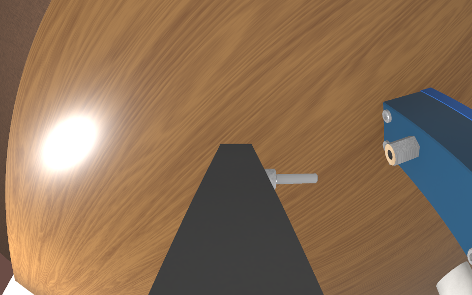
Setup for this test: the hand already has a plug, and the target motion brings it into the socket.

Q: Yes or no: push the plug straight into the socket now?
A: No. Tilt the plug's tail end 13° down in the image and 14° away from the camera, pivoting on its tip. Move the plug 2.9 mm toward the camera. Then push it straight in.
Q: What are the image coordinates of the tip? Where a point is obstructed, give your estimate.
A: [316, 178]
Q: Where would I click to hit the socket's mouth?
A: [390, 154]
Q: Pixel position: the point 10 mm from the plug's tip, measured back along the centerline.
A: [293, 178]
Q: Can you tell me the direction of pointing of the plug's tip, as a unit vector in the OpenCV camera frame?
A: [1.00, 0.00, 0.00]
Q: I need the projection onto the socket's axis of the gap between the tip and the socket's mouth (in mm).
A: 33.8
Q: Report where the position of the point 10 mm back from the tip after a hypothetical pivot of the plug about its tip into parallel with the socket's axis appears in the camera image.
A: [293, 184]
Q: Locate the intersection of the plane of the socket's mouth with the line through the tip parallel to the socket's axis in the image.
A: [387, 155]
